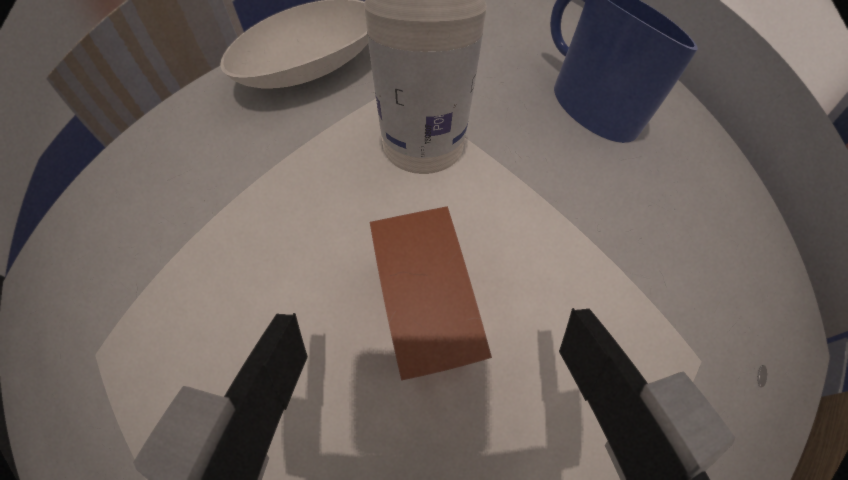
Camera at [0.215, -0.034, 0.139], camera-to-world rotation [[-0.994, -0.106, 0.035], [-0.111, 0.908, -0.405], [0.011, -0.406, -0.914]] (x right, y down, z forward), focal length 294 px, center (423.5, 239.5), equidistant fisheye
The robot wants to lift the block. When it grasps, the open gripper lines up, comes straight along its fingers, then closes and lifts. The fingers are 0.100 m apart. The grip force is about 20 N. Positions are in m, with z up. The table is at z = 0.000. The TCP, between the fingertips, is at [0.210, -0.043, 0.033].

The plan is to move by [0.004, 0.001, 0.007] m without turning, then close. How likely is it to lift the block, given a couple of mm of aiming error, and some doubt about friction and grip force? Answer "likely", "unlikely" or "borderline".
likely

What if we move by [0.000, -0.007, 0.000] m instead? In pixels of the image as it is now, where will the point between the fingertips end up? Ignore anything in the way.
[438, 321]

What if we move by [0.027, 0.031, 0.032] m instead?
[322, 433]
